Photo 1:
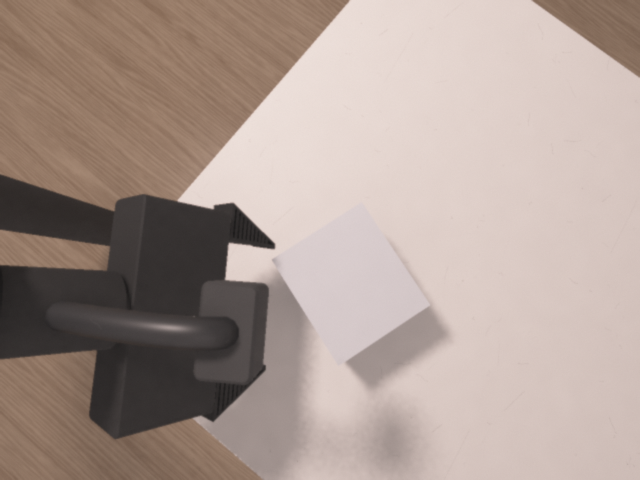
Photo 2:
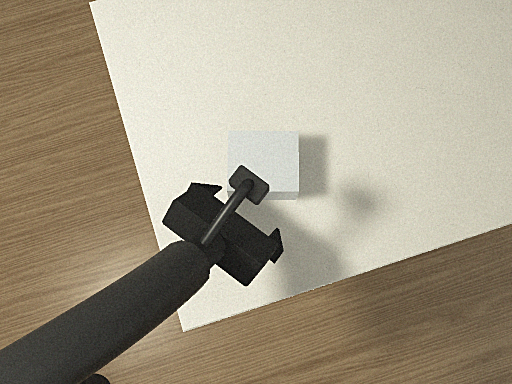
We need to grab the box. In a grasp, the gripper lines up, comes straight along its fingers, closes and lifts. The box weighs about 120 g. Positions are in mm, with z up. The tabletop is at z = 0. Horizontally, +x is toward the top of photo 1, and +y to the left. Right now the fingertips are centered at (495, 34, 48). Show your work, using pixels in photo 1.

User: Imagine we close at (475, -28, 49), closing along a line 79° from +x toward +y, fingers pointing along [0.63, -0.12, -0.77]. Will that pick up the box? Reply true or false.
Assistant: Open fingertips: (287, 321) and (400, 342)
Their height above the table: 49 mm
Way in: clear.
The fingers overlap it by 12 mm from their tips.
They meet a corner or a slope.
That's too steep for friction to hold.
Answer: false
